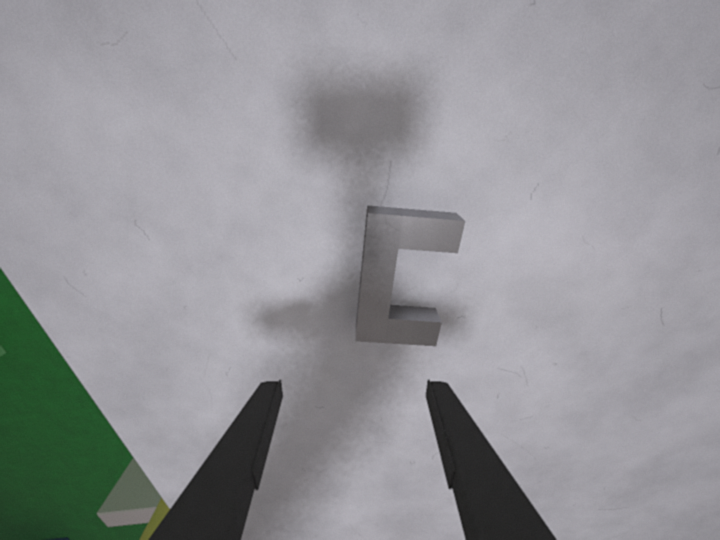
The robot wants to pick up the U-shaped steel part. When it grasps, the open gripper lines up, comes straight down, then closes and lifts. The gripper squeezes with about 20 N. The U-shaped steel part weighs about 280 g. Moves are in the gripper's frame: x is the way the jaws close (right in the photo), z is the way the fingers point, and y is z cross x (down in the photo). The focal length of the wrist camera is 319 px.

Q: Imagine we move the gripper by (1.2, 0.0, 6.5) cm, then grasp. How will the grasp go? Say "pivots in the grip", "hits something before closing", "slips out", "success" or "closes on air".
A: success
